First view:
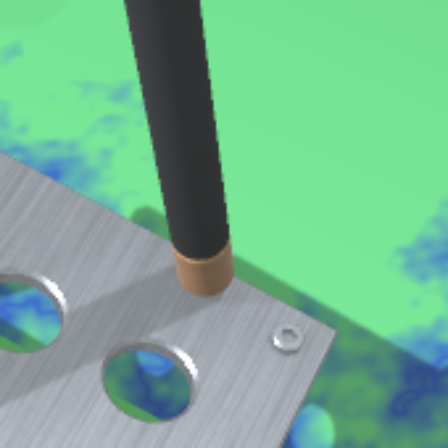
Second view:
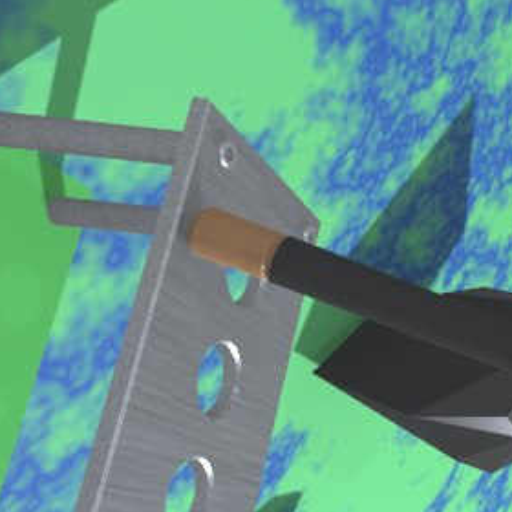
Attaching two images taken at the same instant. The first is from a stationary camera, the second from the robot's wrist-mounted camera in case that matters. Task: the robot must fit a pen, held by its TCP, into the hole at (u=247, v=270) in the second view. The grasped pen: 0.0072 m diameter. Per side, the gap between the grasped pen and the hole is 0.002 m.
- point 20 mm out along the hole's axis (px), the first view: (187, 290)
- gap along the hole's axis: 1.0 mm
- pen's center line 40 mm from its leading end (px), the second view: (479, 334)
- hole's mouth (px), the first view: (150, 379)
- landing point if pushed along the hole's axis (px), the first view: (204, 278)
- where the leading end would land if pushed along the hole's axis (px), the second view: (189, 226)
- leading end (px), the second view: (196, 227)
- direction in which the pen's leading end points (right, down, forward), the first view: [-0.02, 0.30, 0.95]
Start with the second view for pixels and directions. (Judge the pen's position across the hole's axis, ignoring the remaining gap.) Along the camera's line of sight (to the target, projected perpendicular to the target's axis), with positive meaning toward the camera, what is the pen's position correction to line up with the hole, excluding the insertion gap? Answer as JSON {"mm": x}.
{"mm": -16.3}
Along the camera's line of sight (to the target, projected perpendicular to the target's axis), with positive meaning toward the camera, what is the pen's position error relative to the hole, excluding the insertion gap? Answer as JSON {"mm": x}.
{"mm": 16.3}
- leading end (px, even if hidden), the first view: (206, 274)
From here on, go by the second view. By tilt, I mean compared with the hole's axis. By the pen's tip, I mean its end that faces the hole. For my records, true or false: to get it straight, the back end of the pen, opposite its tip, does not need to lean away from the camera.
True
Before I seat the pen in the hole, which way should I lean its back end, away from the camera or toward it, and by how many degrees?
Toward the camera, by 10.1 degrees.
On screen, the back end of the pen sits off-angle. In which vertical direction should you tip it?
Up
